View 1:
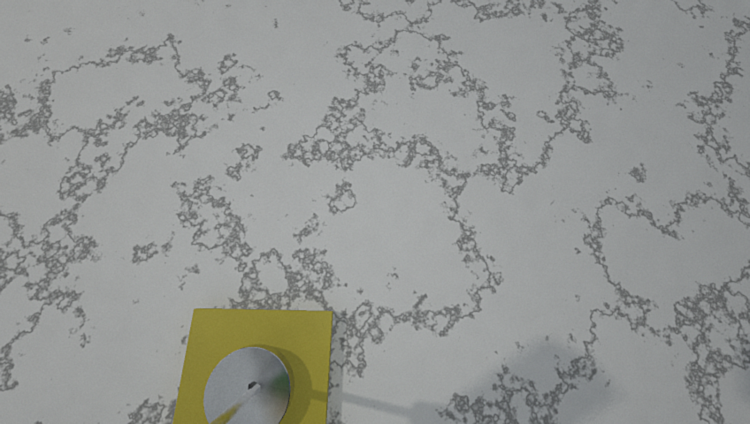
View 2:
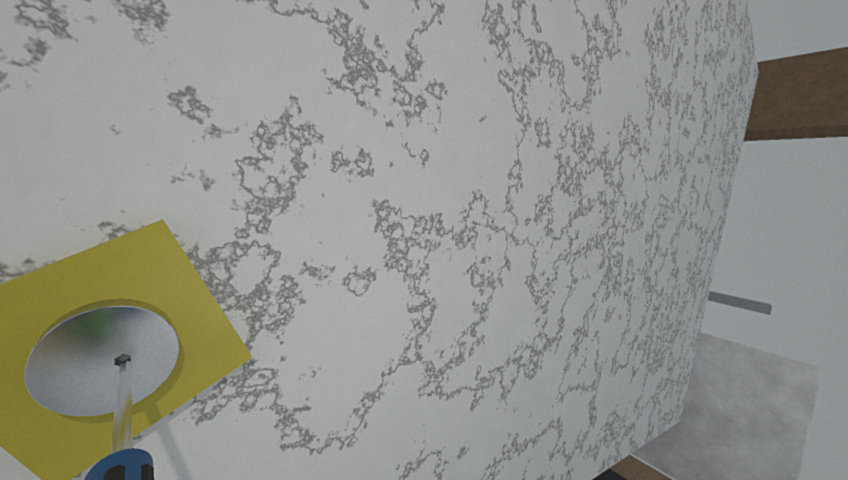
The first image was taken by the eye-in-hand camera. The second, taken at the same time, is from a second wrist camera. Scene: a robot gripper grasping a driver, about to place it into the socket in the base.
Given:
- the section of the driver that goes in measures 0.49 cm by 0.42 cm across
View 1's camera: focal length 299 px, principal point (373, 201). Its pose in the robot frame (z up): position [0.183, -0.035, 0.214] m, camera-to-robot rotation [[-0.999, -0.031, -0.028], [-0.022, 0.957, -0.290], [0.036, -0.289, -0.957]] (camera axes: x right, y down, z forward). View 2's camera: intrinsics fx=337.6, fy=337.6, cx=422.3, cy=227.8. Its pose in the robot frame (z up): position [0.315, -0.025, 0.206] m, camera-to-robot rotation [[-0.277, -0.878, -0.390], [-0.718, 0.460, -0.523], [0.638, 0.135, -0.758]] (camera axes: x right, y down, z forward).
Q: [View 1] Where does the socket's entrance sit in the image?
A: (253, 387)
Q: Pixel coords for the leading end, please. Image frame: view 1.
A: (256, 388)
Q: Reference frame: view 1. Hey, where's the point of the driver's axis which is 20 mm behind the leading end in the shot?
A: (243, 400)
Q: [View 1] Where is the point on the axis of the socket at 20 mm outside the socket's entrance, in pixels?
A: (239, 399)
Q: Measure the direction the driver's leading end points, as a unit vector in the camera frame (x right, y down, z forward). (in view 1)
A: [-0.04, 0.29, 0.96]
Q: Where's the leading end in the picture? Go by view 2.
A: (126, 365)
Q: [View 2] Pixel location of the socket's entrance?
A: (122, 360)
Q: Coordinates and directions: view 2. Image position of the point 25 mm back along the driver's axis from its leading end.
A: (124, 395)
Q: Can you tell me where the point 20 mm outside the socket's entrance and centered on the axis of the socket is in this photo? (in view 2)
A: (121, 383)
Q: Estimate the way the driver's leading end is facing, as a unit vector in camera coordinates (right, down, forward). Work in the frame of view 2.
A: [-0.64, -0.14, 0.76]
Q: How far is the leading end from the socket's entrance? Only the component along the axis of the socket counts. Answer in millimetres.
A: 1 mm
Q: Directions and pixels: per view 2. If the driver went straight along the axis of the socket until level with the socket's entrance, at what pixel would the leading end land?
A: (126, 364)
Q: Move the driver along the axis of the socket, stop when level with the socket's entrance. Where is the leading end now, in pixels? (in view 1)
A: (257, 387)
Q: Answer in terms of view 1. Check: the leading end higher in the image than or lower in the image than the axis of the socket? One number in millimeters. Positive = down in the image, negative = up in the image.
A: 0
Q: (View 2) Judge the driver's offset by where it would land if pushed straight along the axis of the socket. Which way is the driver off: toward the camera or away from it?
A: Away from the camera, 2 mm.
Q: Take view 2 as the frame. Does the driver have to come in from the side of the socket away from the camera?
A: Yes
